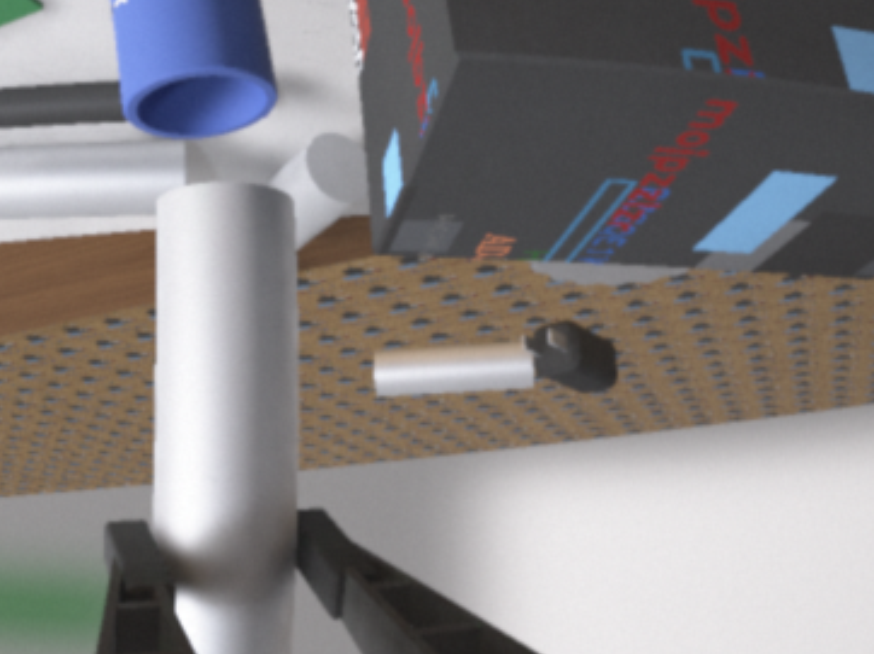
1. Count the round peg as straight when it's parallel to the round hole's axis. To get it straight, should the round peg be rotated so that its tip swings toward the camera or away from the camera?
Away from the camera

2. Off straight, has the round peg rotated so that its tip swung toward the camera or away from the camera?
Toward the camera

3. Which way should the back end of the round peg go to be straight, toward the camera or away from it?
Toward the camera, by 4°.

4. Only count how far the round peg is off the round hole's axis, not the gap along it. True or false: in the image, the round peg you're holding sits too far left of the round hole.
False

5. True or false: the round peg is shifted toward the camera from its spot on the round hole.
True

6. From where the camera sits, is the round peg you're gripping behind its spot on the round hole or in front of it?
In front

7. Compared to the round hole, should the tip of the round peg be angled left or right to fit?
Left.

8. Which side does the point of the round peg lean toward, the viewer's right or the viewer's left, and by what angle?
The viewer's right, 6°

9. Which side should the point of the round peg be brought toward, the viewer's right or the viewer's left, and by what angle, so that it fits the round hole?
The viewer's left, 6°
